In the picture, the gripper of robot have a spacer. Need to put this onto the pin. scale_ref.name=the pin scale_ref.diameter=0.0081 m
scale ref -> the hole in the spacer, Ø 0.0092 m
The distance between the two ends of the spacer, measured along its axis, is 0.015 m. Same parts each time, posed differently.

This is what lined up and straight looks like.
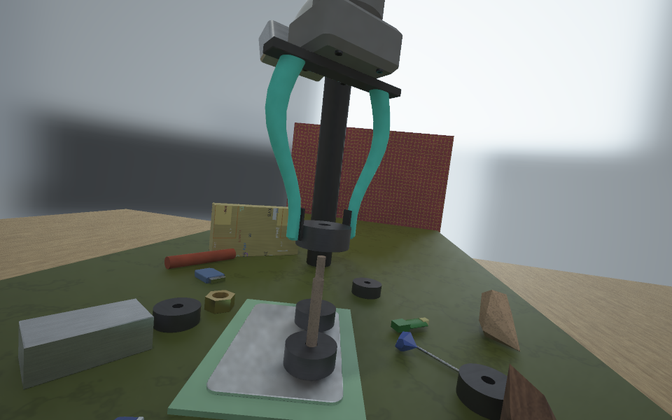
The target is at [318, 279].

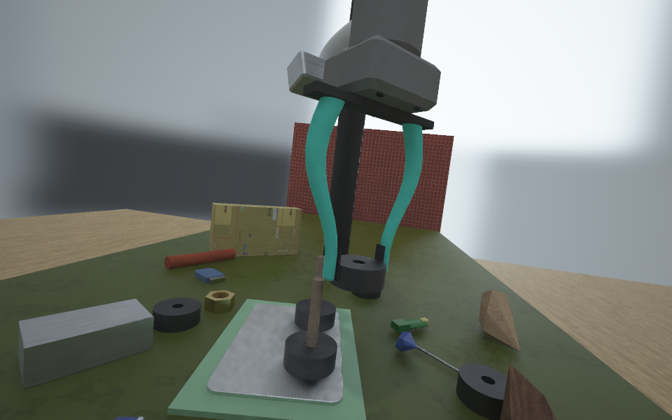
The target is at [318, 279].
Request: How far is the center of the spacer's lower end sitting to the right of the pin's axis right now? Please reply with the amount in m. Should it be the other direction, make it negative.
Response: 0.0272
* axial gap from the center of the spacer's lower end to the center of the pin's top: 0.0022 m

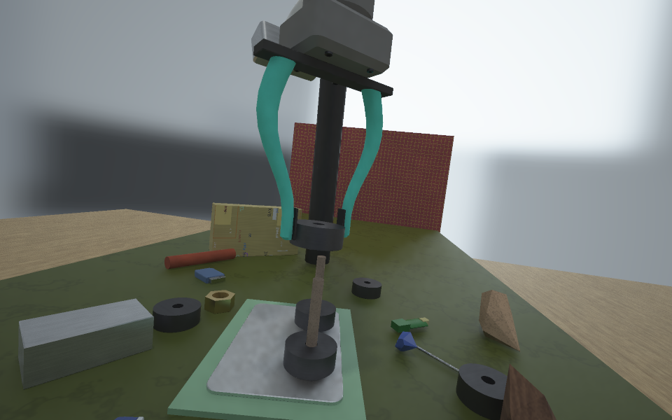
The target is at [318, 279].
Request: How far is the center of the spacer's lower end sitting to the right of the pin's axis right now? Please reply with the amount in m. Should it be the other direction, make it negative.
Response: -0.0046
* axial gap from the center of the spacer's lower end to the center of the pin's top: 0.0246 m

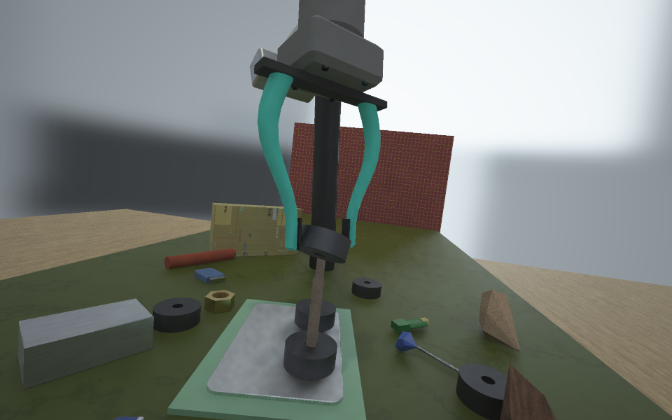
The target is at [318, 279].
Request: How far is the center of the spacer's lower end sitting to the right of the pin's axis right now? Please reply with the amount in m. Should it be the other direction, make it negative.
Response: -0.0012
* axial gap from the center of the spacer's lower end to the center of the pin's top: 0.0185 m
